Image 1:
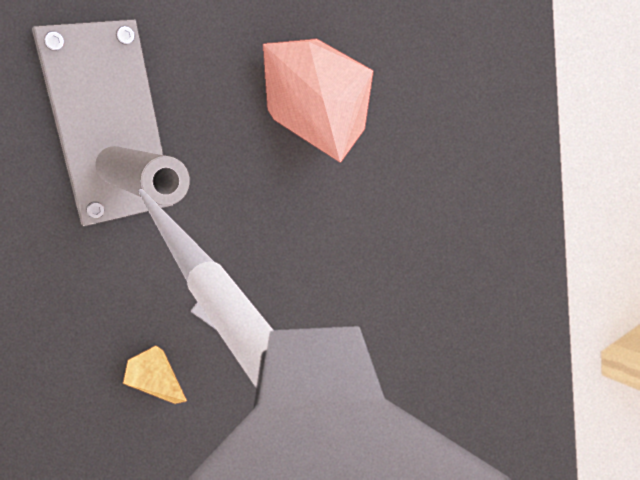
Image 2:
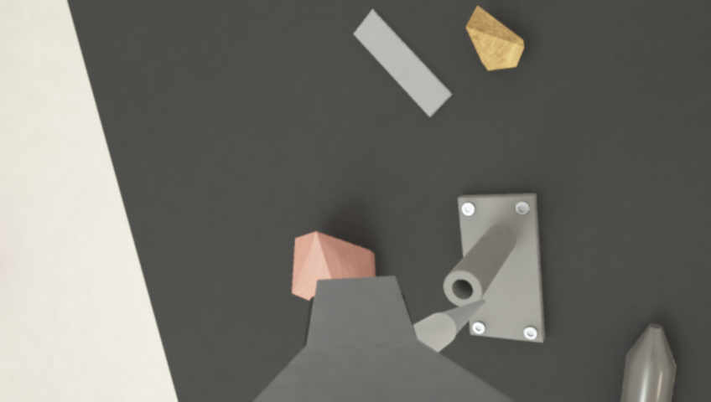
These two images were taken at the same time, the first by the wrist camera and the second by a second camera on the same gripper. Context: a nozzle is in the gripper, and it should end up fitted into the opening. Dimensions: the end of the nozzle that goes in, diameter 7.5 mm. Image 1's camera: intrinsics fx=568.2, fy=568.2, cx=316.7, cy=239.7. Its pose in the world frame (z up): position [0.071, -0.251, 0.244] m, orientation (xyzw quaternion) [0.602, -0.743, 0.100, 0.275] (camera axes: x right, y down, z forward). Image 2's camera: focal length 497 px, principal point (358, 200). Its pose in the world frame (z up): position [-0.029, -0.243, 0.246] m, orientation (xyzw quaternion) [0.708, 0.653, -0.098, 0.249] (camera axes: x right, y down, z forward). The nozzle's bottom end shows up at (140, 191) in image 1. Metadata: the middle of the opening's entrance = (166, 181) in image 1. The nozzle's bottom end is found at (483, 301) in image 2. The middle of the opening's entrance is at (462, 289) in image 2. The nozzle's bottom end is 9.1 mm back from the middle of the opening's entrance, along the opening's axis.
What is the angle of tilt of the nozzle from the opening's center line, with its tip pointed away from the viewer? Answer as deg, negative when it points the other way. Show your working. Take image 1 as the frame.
Tip at (140, 191)
50 mm back along its center line: (204, 276)
If it were straight, that would be at (205, 217)
The difference has a component of 21.9 px away from the viewer
At about 4.35 px/mm, that's 21.9 / 4.35 = 5.0 mm
Its tail end leans asin(5.0 / 50) = 6° that way, so its tip points toward the viewer
So: -6

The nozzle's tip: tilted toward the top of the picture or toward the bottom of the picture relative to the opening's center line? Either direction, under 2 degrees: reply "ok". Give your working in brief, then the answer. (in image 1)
Tip at (140, 191)
50 mm back along its center line: (204, 276)
If it were straight, that would be at (205, 217)
The difference has a component of 56.9 px toward the bottom of the picture
At about 4.67 px/mm, that's 56.9 / 4.67 = 12.2 mm
Its tail end leans asin(12.2 / 50) = 14° that way, so its tip points toward the top of the picture
So: up

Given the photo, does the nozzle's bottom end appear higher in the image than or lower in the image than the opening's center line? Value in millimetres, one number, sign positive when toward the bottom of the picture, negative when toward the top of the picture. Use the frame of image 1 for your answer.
+5.3

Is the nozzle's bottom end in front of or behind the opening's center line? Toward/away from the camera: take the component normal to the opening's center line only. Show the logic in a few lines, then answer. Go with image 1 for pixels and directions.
Image 1: tip at (140, 191), opening at (166, 181)
Image 2: tip at (483, 301), opening at (462, 289)
Let g be the gap along the axis, d the offset away from image 1's camera, and s the offset downward in image 1
s ≈ 5.3 mm
In image 1 it looks -5.8 mm out along the axis: 0.31 g + 0.95 d - 0.05 s = -5.8
In image 2 it looks -1.2 mm out along the axis: 0.47 g + 0.1 d - 0.88 s = -1.2
Solving: g = 9.3 mm, d = -8.8 mm
So: in front
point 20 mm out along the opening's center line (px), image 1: (188, 188)
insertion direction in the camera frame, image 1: [-0.53, -0.18, 0.83]
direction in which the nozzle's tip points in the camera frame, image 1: [-0.51, -0.43, 0.74]
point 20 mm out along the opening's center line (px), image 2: (445, 311)
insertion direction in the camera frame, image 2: [0.46, -0.22, 0.86]
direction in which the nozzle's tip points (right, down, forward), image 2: [0.44, 0.04, 0.89]
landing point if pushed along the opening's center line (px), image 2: (489, 291)
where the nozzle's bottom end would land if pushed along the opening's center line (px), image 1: (132, 188)
